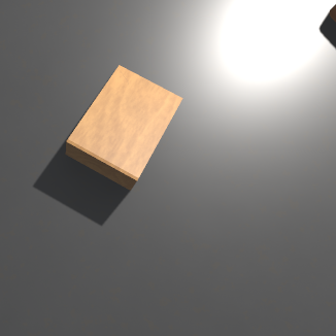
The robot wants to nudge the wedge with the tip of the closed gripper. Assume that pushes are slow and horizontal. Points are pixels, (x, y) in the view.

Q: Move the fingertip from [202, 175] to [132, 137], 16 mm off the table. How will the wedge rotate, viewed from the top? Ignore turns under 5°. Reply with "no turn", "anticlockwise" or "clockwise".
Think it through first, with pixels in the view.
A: In the view, it goes mostly left.
The center of mass is at [119, 134]. Projected to the push's height, it's at [120, 130].
The push's line passes through the center of mass.
Pushing left, through the center of mass, slides it with almost no turn.
Answer: no turn
